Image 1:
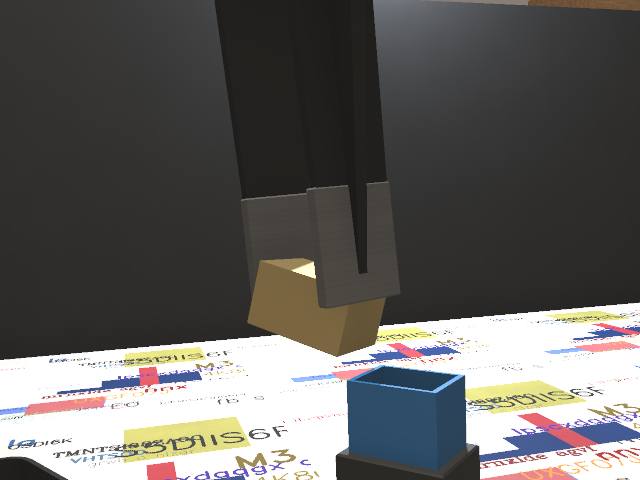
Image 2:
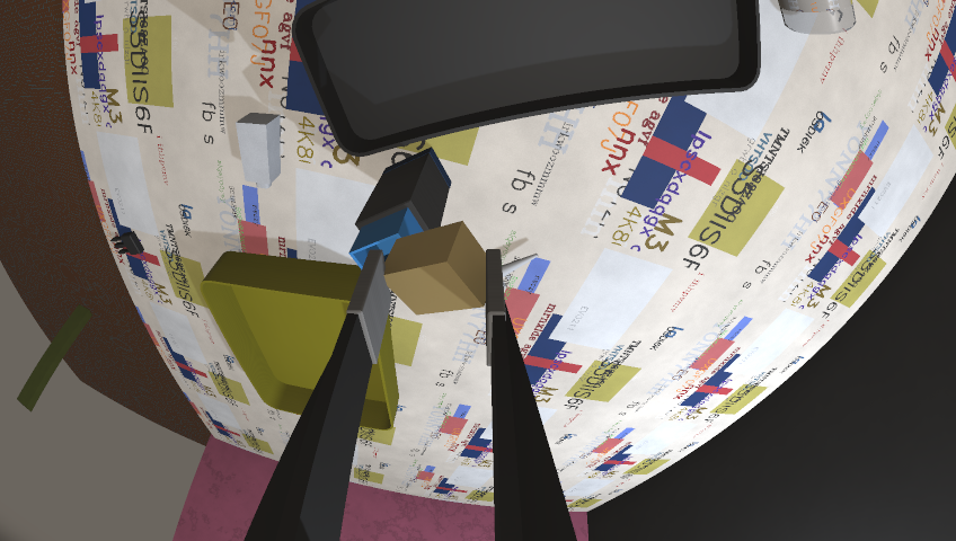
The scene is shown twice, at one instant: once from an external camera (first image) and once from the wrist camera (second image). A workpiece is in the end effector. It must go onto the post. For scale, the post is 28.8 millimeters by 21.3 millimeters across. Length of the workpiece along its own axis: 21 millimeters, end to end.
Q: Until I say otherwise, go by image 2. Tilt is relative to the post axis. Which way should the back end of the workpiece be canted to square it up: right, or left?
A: It should be canted right.

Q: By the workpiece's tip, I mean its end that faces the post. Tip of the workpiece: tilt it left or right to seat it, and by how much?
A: Left by 7°

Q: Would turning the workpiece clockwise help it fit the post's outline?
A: Yes.

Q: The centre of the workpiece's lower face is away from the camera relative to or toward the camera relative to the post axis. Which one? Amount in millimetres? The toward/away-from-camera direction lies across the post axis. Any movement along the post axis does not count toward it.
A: Toward, 23.2 mm

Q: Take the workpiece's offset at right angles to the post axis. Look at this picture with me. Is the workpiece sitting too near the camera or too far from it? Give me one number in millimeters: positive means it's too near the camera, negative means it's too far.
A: +23.2 mm

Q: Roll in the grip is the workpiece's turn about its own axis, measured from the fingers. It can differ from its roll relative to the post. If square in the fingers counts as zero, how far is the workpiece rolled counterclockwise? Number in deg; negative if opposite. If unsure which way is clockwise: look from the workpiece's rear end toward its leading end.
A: 30

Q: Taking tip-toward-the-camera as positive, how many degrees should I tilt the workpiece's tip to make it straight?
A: -13 degrees
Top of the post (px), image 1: [406, 377]
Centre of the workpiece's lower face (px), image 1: [311, 334]
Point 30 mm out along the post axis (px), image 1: [403, 278]
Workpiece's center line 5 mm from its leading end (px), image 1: [315, 319]
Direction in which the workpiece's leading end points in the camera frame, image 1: [-0.21, 0.97, 0.13]
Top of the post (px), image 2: [384, 260]
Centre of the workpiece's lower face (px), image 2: [445, 251]
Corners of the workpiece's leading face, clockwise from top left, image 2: [396, 238], [462, 220], [495, 265], [431, 277]
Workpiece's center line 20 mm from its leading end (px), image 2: [430, 289]
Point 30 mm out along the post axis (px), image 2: [368, 306]
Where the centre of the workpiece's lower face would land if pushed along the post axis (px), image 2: [448, 237]
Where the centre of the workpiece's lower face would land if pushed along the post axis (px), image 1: [313, 365]
